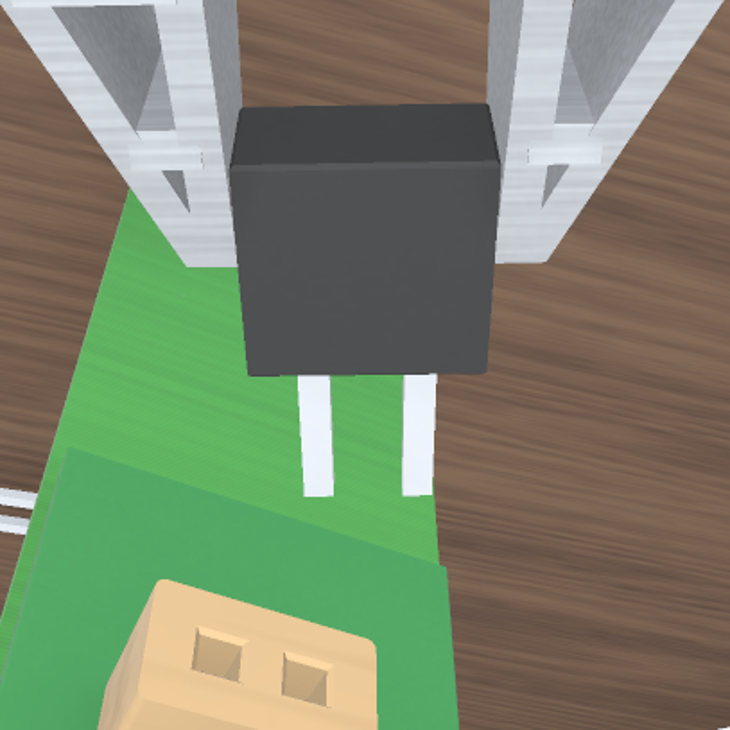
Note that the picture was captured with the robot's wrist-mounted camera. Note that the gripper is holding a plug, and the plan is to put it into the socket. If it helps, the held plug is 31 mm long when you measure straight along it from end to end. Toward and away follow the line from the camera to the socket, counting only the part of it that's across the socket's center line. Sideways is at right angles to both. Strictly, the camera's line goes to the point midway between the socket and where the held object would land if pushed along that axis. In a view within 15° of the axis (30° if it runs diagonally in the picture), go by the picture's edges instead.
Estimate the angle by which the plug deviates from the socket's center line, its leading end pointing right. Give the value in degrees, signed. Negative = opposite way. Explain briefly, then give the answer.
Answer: Leading end at (368, 486)
30 mm back along its center line: (364, 146)
If it were straight, that would be at (554, 182)
The difference has a component of 178.5 px left
At about 15.09 px/mm, that's 178.5 / 15.09 = 11.8 mm
Its rear end leans asin(11.8 / 30) = 23° that way, so its leading end points right
So: 23
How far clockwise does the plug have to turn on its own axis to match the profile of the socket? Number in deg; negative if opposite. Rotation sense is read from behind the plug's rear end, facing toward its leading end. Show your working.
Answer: Across its leading end, its midline runs from (304, 486) to (431, 485)
Matched to the socket, that would run from (304, 486) to (431, 485)
So it's rolled about 0°
So: 0
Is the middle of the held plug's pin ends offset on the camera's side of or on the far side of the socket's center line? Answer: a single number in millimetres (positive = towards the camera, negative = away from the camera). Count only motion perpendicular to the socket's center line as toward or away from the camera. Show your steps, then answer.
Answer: Leading end at (368, 486), socket at (265, 667)
Gap along the axis ≈ 16.4 mm
Pushed straight in, it lands at (292, 608)
Its miss has a component of 64.6 px away from the camera
Scale that way ≈ 8.25 px/mm
Offset = 64.6 / 8.25 = 7.8 mm
So: -7.8
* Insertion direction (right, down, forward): [-0.40, 0.68, 0.61]
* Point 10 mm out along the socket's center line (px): (310, 594)
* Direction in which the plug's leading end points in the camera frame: [0.02, 0.75, 0.66]
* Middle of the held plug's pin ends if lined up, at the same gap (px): (342, 543)
